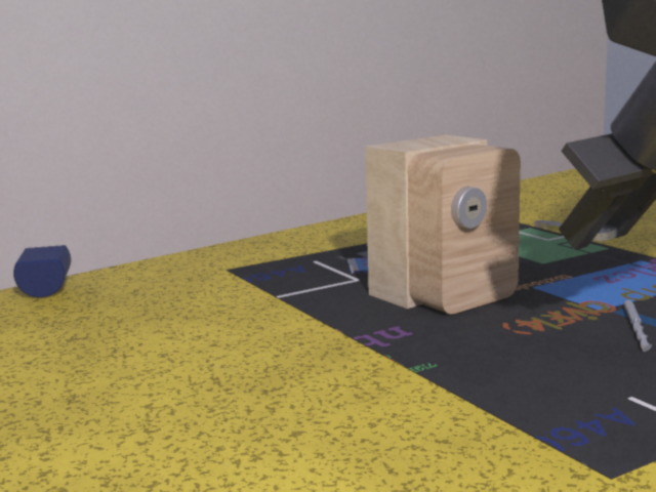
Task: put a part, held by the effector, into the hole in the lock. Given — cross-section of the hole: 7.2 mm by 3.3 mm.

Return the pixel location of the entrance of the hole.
x=473, y=208
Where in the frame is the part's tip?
x=535, y=223
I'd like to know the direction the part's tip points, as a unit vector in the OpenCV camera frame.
[-0.66, -0.14, 0.74]
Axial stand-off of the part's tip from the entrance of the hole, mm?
42 mm
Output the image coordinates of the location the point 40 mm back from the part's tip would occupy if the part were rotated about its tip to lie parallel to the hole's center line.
x=596, y=236
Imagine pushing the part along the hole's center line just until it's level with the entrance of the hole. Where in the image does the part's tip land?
x=480, y=211
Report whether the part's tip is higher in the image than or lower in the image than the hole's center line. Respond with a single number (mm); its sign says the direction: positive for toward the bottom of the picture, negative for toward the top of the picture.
1
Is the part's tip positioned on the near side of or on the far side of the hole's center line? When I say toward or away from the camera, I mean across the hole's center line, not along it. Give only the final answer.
far side
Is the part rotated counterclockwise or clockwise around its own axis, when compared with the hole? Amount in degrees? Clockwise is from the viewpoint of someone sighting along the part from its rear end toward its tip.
Can't tell exactly from this view: somewhere between 22 degrees clockwise and 9 degrees counterclockwise. A closer look or another angle would help.
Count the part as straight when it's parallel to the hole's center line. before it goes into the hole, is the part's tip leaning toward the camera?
yes
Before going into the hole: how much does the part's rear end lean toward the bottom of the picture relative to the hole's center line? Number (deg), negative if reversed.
-3
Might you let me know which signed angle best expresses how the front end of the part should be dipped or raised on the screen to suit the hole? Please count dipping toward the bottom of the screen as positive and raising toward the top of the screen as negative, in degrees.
-3°
